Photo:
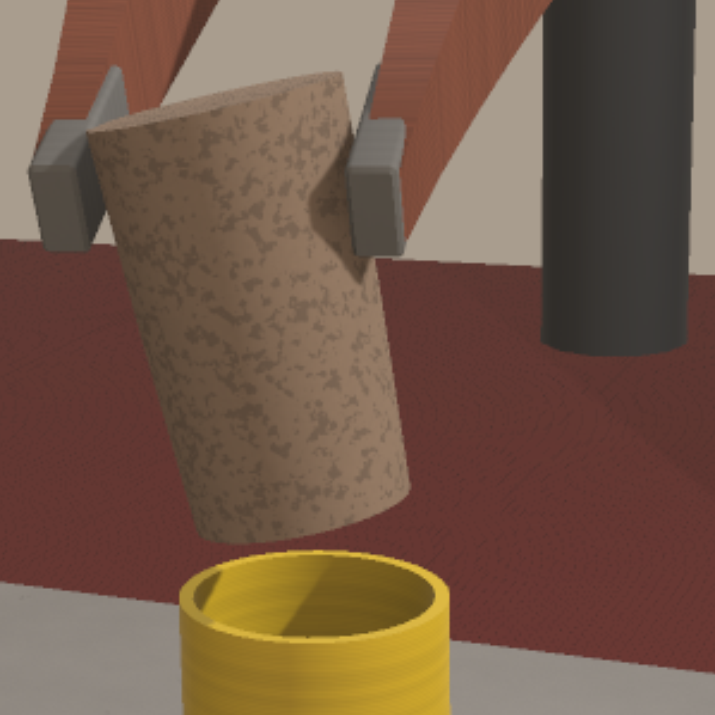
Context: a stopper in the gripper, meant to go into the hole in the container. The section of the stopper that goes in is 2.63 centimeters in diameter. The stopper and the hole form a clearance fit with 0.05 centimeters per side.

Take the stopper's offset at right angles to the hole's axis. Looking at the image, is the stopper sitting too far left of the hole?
Yes

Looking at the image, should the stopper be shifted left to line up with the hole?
No

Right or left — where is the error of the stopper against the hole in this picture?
Left

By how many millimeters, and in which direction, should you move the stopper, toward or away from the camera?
4.1 mm away from the camera

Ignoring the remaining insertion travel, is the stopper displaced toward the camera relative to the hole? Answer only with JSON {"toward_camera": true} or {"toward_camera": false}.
{"toward_camera": true}

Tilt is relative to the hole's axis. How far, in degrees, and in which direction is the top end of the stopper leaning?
11° to the left

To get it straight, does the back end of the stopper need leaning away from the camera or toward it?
Toward the camera

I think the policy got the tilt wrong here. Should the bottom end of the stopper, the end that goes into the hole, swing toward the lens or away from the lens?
away
